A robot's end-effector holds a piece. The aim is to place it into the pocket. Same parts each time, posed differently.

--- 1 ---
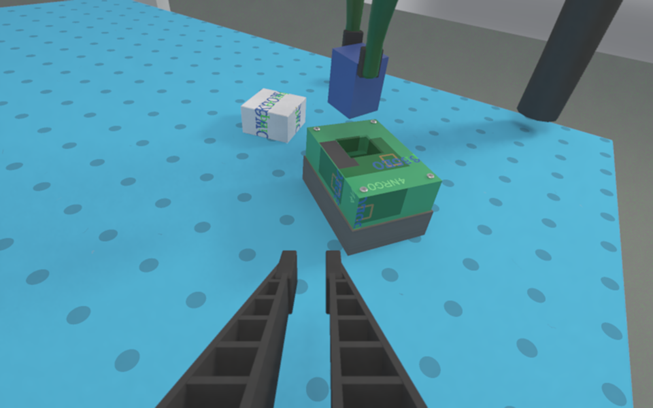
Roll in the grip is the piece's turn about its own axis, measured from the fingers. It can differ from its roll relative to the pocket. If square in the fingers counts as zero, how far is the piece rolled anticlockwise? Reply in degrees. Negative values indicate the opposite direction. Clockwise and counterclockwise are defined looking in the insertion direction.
22
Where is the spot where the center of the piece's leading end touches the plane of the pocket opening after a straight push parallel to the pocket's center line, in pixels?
(346, 147)

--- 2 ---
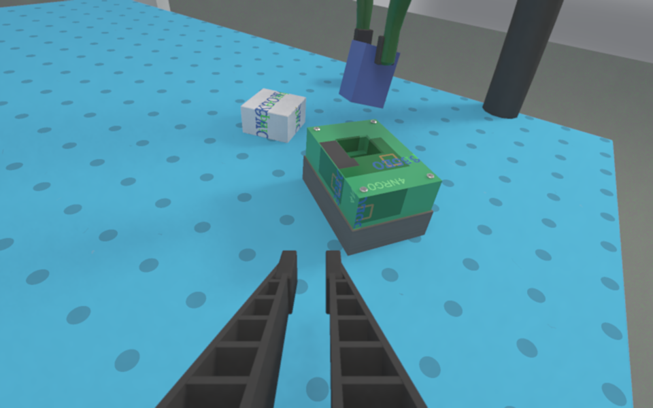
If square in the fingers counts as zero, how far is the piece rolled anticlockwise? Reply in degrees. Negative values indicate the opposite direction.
-7
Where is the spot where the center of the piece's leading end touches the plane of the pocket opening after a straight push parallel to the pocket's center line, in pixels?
(353, 142)

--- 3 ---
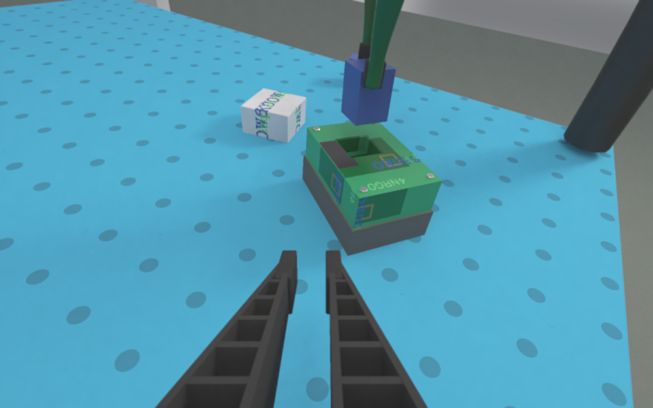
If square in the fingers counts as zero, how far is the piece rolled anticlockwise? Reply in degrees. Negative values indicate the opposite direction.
20
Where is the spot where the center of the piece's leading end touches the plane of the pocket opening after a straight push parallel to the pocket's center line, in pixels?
(359, 143)
